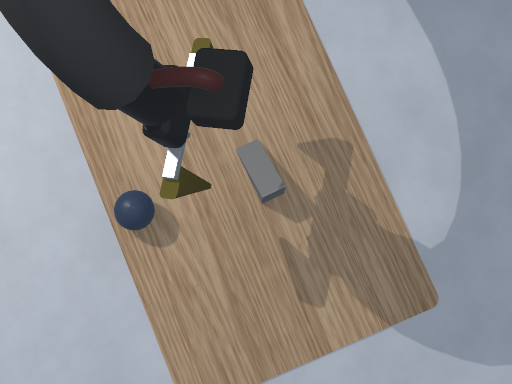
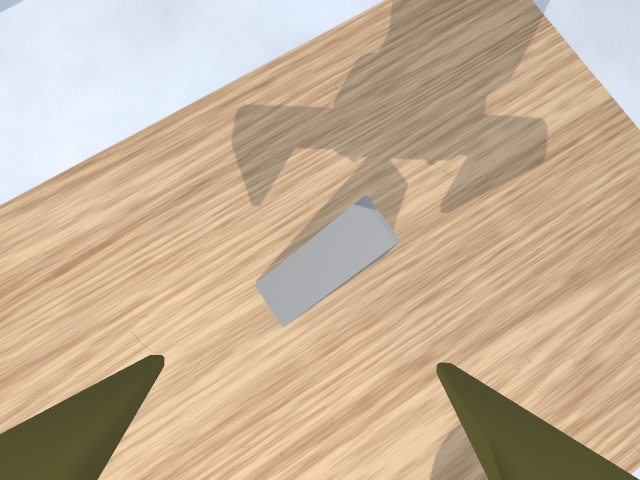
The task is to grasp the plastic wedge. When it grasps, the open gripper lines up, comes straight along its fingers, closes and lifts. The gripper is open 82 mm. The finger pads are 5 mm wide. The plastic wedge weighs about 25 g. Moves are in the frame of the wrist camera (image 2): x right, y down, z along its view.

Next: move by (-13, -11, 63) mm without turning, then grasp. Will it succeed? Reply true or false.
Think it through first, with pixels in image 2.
Open fingertips: (187, 295) and (370, 301)
Their height above the table: 9 mm
Way in: clear.
The fingers overlap it by 5 mm from their tips.
They only catch its edge, so the first finger pushes it aside.
Answer: false
